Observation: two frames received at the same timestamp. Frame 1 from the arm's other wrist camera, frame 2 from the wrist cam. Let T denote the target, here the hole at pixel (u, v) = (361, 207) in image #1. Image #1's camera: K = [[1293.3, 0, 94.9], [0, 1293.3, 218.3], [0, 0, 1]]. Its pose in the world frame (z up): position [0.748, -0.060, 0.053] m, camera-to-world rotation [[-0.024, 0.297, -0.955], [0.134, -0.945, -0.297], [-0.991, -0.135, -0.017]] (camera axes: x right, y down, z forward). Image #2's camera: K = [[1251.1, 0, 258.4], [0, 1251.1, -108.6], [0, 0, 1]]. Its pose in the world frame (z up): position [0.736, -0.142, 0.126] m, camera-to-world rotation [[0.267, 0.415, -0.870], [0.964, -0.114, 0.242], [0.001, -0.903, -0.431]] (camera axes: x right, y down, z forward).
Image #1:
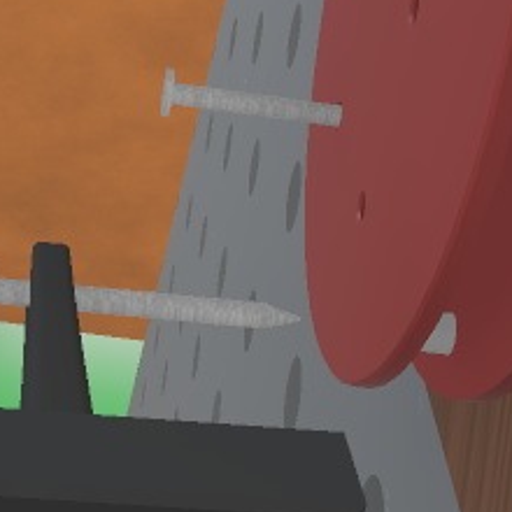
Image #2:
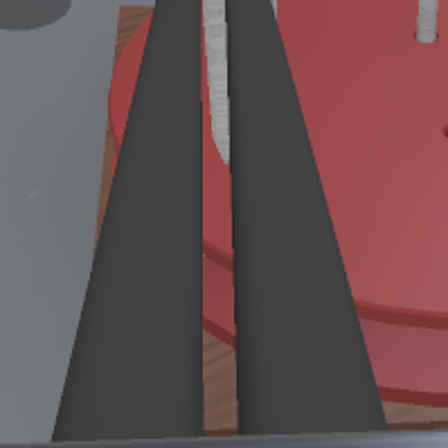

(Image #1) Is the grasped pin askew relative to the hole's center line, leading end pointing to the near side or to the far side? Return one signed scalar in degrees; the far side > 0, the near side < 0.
-1

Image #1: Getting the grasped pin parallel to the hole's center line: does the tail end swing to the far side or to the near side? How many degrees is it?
1° to the near side

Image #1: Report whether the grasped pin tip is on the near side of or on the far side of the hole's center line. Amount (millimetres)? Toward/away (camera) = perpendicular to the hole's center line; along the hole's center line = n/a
9.2 mm to the near side

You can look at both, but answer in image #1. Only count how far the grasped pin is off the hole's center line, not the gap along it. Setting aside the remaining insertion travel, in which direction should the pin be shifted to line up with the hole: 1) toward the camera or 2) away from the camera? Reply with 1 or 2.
2

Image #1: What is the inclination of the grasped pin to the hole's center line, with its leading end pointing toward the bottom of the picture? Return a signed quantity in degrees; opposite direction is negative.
-2

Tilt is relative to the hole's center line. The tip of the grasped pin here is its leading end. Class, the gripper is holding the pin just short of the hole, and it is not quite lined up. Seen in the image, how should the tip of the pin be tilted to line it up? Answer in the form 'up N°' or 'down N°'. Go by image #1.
down 2°
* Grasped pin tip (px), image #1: [300, 319]
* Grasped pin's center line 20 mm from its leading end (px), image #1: [125, 302]
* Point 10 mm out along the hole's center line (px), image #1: [279, 195]
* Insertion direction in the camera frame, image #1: [0.99, 0.13, 0.02]
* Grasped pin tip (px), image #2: [226, 163]
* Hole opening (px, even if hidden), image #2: [276, 136]
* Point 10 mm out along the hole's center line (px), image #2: [277, 77]
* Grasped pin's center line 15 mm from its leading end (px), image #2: [219, 64]
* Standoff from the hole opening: 7.2 mm
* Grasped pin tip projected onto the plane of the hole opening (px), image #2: [226, 208]
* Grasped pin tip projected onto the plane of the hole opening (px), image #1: [362, 327]

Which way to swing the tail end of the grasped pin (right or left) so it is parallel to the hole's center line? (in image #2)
Right

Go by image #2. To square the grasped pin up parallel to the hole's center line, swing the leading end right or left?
Left
